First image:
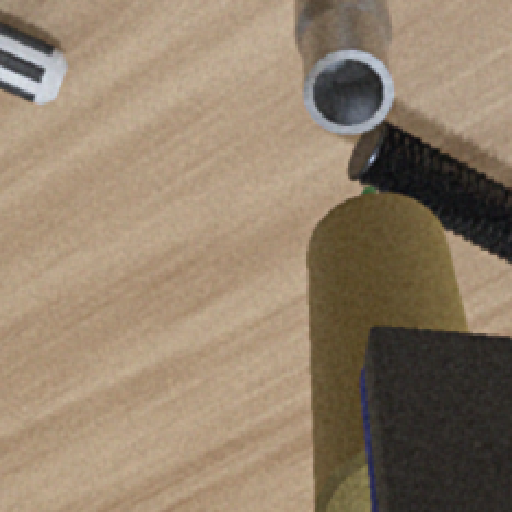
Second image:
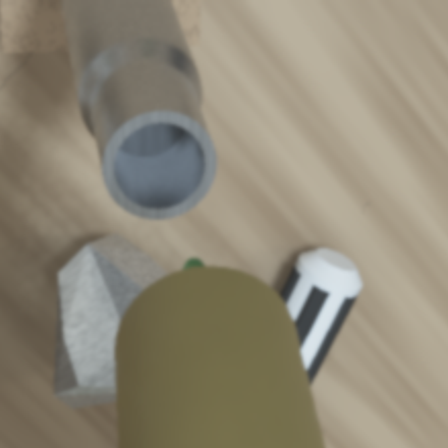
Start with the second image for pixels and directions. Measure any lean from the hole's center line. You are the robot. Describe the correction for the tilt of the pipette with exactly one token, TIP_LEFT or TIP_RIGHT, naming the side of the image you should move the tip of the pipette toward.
TIP_LEFT
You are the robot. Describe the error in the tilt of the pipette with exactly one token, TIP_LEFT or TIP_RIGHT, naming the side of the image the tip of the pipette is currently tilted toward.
TIP_RIGHT
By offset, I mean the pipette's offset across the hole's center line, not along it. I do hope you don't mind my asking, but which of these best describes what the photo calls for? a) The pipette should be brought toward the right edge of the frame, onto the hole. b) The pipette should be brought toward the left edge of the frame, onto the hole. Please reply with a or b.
b
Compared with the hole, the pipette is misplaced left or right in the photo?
Right
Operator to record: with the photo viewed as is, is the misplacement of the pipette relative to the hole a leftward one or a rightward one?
Rightward
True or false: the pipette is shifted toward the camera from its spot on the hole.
True
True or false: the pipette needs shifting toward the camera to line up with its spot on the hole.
False
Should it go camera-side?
No.
